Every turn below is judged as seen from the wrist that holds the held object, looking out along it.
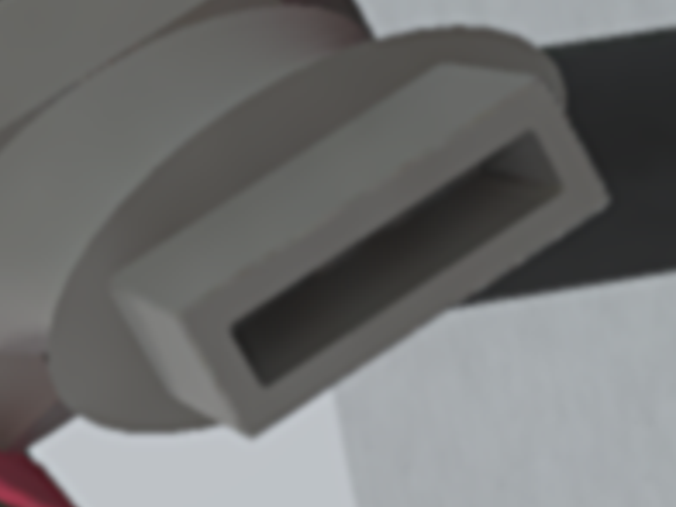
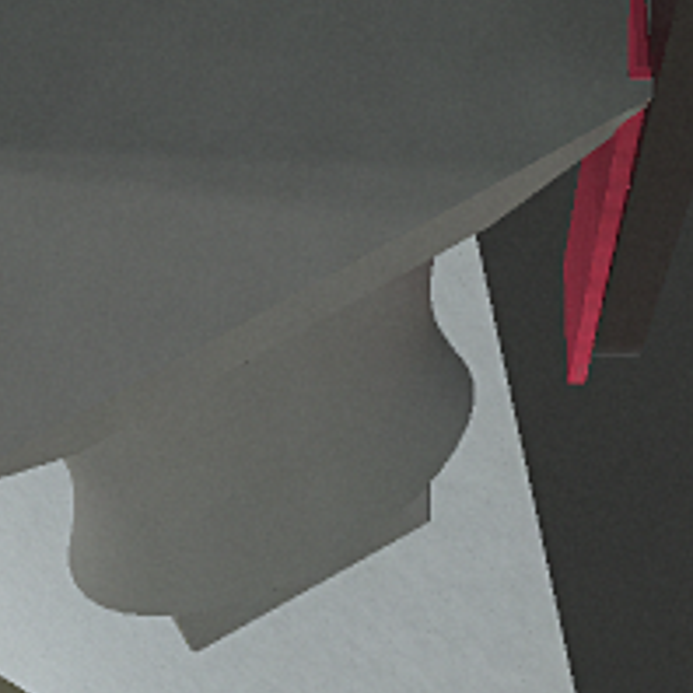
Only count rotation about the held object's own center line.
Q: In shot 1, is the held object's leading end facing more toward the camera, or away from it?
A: toward
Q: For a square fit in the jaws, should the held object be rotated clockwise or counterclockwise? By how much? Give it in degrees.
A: 30° clockwise
